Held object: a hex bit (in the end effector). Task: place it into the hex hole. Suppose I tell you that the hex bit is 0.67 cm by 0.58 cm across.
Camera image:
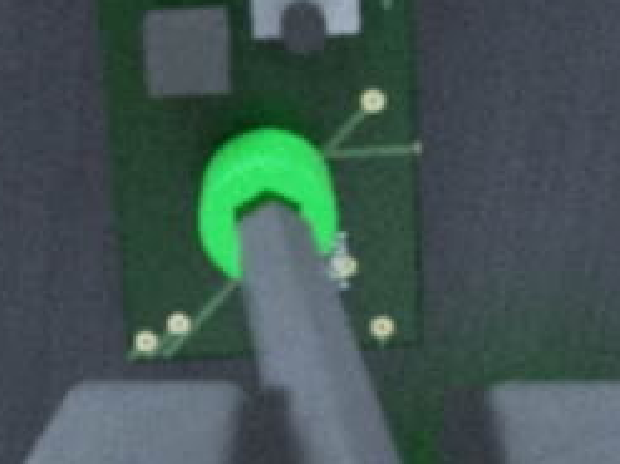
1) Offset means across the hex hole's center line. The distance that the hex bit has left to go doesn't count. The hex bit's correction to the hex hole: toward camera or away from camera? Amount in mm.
Away from camera, 6.0 mm.
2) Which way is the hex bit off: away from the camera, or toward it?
toward
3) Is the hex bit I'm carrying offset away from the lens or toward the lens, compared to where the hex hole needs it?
It's offset toward the lens.
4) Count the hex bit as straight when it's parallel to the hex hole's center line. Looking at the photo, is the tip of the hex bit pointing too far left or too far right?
It's pointing too far left.
